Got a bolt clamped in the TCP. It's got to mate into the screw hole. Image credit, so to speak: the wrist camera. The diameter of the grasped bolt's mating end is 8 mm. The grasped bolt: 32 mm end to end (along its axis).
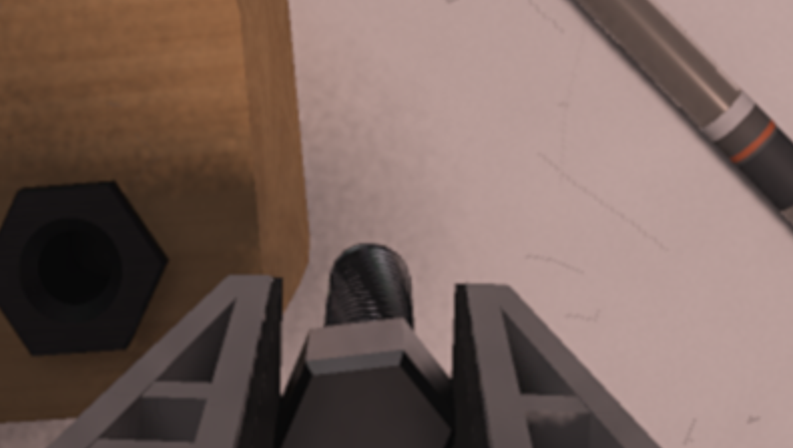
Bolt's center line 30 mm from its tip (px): [366, 425]

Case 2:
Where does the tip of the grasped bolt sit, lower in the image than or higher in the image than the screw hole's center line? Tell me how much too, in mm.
Higher, 6.1 mm

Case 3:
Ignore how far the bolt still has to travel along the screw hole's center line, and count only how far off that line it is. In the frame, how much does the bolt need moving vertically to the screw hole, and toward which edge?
6.1 mm, toward the bottom edge
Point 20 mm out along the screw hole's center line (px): [18, 310]
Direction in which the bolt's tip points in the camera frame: [0.03, -0.14, 0.99]
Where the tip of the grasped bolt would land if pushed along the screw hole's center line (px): [389, 222]
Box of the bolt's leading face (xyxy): [329, 242, 410, 320]
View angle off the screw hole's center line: 19.1 degrees

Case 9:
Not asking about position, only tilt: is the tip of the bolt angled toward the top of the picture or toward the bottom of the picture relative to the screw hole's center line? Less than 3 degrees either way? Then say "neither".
Up
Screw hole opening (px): [70, 270]
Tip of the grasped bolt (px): [370, 281]

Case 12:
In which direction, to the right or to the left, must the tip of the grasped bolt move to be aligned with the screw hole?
Left
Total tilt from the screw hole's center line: 9.2 degrees
